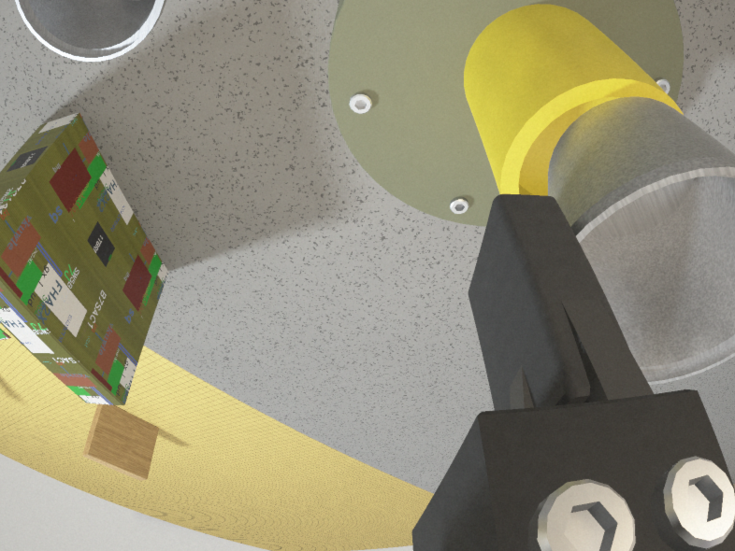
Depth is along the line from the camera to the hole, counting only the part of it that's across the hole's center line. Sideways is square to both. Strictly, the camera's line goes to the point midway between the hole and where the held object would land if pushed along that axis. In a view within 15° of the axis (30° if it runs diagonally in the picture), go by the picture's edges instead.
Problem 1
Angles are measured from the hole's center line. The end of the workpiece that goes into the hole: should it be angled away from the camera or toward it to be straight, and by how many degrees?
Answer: Toward the camera, 7°
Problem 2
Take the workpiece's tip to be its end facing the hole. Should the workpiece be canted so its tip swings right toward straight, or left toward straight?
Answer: Left
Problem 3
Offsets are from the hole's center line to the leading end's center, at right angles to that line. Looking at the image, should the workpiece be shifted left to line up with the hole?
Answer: Yes
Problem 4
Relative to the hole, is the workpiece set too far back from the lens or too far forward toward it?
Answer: Too far forward toward the lens, 1 mm.
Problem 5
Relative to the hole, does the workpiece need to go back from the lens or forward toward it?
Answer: Back from the lens, 1 mm.
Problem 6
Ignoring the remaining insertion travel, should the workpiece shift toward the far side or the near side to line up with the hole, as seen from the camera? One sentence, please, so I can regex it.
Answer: It should shift toward the far side.
